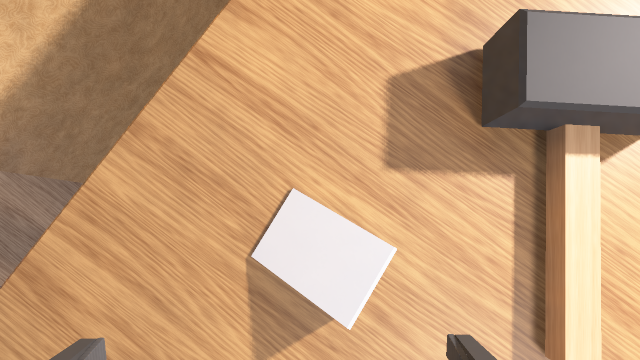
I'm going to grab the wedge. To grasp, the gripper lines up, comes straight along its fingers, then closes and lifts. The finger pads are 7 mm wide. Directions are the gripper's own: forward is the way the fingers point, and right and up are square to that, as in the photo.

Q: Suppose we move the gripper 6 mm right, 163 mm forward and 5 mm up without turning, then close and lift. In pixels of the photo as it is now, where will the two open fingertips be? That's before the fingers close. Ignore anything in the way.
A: (237, 199) and (377, 198)

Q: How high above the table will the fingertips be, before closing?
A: 7 mm

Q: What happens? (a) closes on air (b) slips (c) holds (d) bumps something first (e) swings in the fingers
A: b
